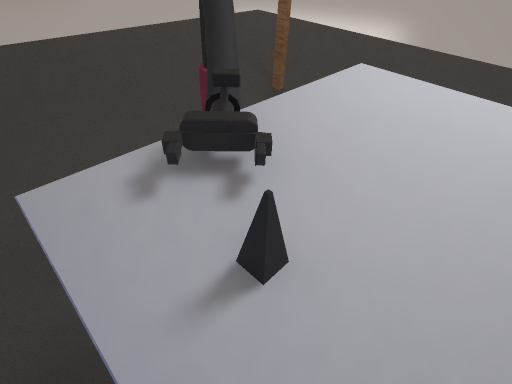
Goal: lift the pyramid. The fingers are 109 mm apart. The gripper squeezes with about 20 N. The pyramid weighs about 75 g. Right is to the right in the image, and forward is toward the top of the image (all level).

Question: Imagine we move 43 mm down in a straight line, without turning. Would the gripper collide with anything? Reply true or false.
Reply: true
